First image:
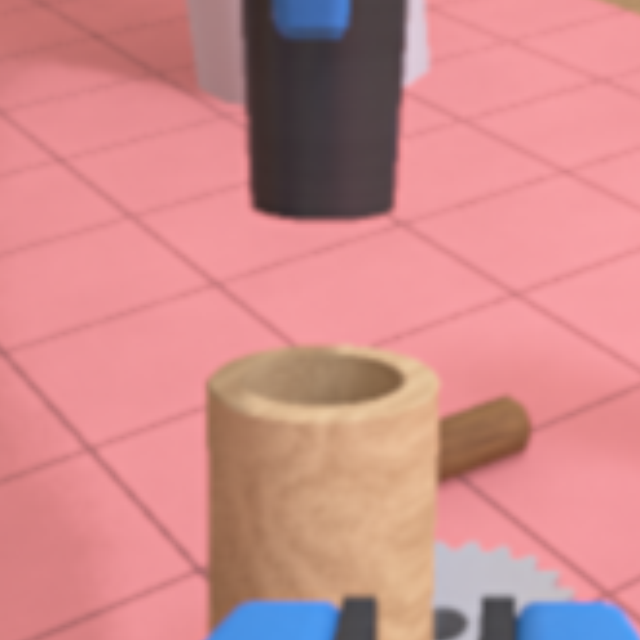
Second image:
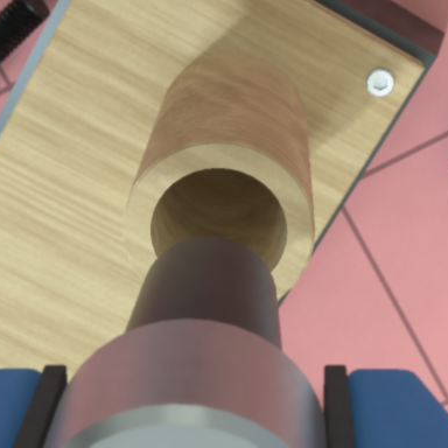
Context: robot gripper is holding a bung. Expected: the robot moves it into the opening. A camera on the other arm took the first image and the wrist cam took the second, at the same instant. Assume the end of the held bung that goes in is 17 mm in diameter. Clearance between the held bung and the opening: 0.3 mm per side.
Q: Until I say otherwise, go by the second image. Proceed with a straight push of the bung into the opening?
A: Yes. It's lined up and straight, so guide it straight in.
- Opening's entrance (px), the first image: (323, 378)
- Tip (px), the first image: (323, 205)
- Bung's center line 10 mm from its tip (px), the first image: (323, 111)
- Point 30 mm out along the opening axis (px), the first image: (326, 105)
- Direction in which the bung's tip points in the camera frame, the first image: [-0.05, 0.97, 0.23]
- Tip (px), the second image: (209, 298)
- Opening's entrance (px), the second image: (219, 232)
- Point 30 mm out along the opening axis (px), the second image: (203, 349)
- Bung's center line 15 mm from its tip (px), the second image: (200, 368)
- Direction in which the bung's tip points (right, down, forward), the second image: [-0.02, -0.30, 0.95]
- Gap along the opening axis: 19.3 mm
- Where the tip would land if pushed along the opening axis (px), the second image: (218, 230)
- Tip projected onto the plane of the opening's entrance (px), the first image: (321, 378)
